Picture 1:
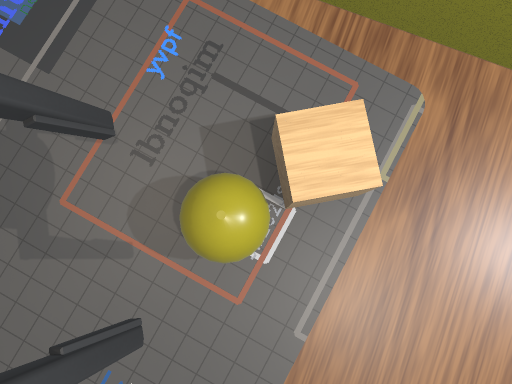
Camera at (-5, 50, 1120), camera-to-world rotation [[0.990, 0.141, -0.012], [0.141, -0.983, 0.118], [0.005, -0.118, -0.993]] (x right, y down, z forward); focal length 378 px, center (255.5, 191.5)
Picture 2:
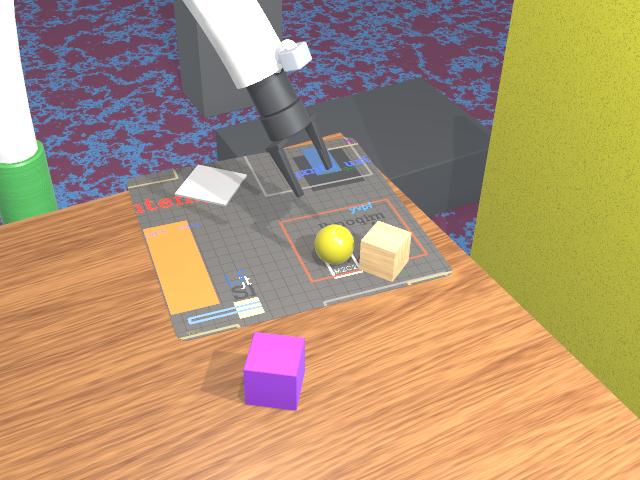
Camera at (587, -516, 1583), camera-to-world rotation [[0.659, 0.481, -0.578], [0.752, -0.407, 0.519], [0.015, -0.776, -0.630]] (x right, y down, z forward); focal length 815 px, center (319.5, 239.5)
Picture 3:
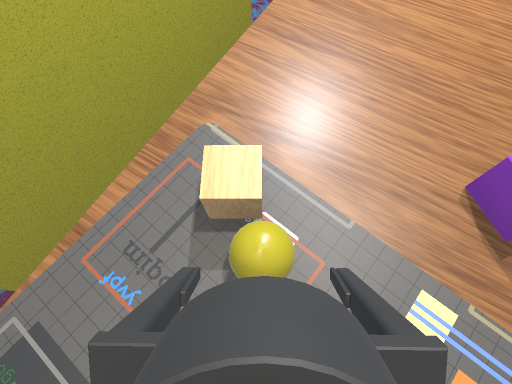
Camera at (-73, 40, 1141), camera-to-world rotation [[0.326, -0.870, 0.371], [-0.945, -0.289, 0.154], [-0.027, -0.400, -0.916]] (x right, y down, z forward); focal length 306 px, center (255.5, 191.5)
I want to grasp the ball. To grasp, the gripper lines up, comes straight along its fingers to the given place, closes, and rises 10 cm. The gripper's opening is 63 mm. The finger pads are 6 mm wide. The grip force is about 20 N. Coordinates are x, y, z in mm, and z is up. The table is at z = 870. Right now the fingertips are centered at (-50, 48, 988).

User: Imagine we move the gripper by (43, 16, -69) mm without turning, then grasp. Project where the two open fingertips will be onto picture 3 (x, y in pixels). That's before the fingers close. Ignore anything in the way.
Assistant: (220, 225) and (304, 225)

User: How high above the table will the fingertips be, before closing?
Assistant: 49 mm

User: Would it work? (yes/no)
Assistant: no
